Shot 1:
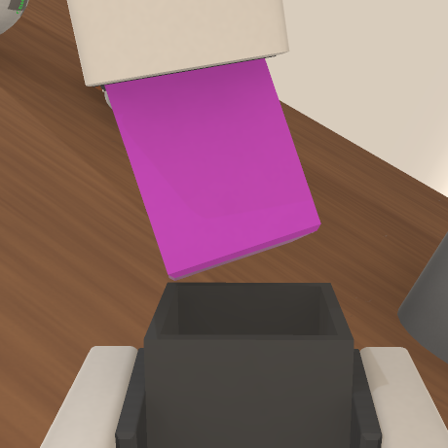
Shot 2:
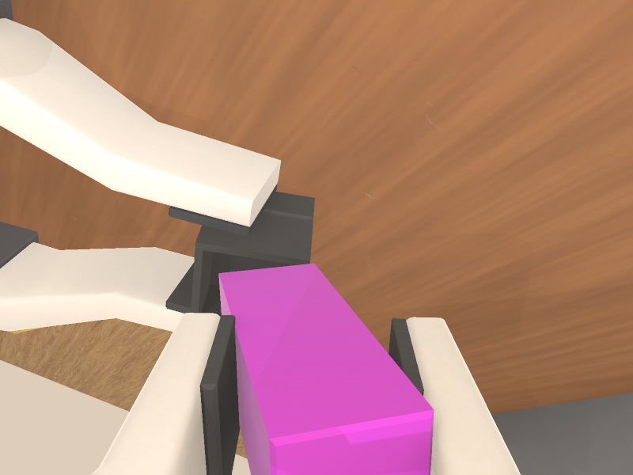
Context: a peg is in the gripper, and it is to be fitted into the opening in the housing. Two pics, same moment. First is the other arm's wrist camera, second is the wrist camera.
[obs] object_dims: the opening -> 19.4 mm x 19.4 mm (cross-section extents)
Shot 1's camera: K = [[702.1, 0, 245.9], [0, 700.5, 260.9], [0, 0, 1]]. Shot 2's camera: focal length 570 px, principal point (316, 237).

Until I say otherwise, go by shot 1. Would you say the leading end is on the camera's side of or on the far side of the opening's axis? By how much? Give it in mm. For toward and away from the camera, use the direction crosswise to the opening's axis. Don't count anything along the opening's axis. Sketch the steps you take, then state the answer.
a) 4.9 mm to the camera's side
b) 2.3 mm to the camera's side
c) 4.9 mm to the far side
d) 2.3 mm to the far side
Shot 1: leading end at (239, 257), opening at (248, 307)
Shot 2: leading end at (268, 311), opening at (247, 296)
Let g be the gap along the axis, d the offset away from shot 1's camera, and s the offset to the right in shot 1
s ≈ -1.2 mm
In shot 1 it looks 6.3 mm out along the axis: 0.95 g + 0.31 d = 6.3
In shot 2 it looks 4.8 mm across the axis (right is positive): 1.0 d + 0.07 s = 4.8
Solving: g = 5.0 mm, d = 4.9 mm
So: c
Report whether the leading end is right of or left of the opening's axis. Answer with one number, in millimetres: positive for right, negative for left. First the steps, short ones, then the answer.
Leading end at (239, 257), opening at (248, 307)
Gap along the axis ≈ 5.1 mm
Pushed straight in, it lands at (239, 296)
Its miss has a component of 9.2 px left
Scale that way ≈ 7.94 px/mm
Offset = 9.2 / 7.94 = 1.2 mm
So: -1.2
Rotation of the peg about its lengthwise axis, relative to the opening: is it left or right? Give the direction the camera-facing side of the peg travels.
Right
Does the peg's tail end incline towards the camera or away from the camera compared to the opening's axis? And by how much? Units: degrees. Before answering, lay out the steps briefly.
If it were straight, the peg would be seen about 76° from end-on
It's seen about 91° from end-on
Its tail end leans 91 - 76 = 15° away from the camera, so its leading end points towards the camera
So: Away, 15 degrees
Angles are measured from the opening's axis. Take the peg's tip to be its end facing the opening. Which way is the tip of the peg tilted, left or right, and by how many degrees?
Right, 19 degrees
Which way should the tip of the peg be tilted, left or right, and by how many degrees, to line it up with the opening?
Left, 19 degrees
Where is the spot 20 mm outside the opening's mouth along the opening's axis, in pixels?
(249, 142)
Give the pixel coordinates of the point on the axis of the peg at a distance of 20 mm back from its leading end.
(189, 109)
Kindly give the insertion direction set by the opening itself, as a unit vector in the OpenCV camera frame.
[0.00, 0.97, 0.24]
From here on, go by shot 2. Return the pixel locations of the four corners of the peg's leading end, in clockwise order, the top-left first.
(221, 274), (310, 265), (312, 345), (227, 357)
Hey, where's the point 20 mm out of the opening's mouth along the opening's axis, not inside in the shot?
(231, 368)
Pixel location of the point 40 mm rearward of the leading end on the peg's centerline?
(323, 429)
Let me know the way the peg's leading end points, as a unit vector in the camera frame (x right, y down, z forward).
[-0.26, -0.27, 0.93]
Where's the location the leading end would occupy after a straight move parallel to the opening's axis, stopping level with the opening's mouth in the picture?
(271, 295)
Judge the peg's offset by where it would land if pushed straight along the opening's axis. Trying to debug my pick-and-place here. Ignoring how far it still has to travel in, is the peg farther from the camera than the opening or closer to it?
Closer
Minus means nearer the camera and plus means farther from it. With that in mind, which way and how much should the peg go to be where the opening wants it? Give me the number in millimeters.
+1.3 mm
